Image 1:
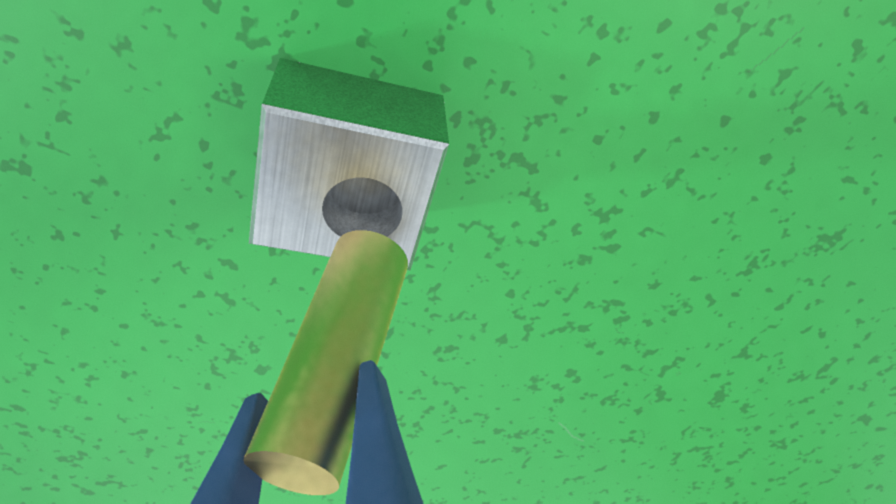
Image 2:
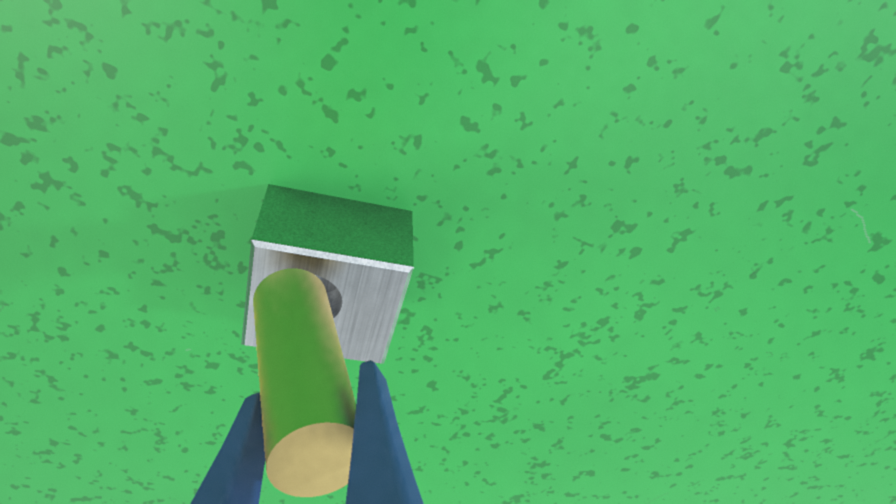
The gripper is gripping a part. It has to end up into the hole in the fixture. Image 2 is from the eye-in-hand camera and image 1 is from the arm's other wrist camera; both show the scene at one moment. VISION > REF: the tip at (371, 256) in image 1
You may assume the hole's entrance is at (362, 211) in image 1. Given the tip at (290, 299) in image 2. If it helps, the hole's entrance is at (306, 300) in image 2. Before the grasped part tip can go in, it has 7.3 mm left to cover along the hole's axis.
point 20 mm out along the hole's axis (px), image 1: (357, 269)
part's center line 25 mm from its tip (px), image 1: (337, 350)
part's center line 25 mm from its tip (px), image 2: (301, 366)
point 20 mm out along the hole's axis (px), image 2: (295, 361)
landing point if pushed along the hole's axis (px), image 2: (294, 278)
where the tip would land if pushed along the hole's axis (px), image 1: (372, 237)
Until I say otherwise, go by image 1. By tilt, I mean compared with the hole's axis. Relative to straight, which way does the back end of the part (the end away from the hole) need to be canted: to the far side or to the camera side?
Camera side
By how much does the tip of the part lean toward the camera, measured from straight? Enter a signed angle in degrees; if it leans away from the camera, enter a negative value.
11°
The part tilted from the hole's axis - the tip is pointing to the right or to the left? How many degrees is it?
right, 13°
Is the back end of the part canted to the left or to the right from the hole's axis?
left
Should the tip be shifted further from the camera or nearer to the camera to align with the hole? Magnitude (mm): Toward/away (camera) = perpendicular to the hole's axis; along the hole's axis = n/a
nearer, 7.0 mm
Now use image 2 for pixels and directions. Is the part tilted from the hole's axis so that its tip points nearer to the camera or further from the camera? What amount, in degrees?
further, 13°
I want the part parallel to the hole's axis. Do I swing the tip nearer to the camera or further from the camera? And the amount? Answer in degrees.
nearer, 13°
